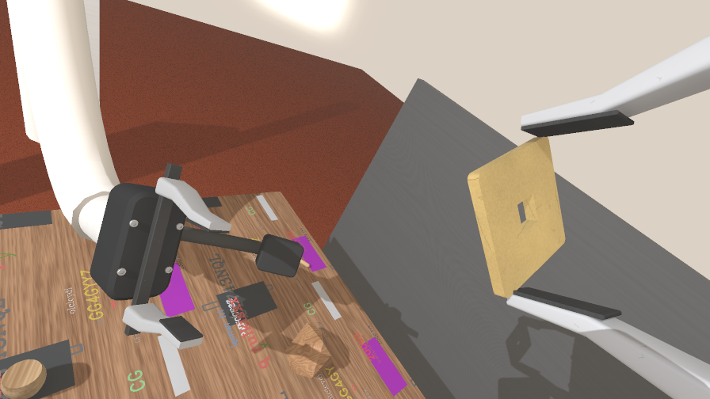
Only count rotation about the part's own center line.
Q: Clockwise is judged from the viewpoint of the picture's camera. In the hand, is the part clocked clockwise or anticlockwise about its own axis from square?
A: Anticlockwise
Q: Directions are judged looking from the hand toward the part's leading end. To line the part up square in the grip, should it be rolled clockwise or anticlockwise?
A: Clockwise
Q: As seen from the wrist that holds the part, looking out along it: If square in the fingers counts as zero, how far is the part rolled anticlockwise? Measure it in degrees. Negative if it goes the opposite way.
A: 28
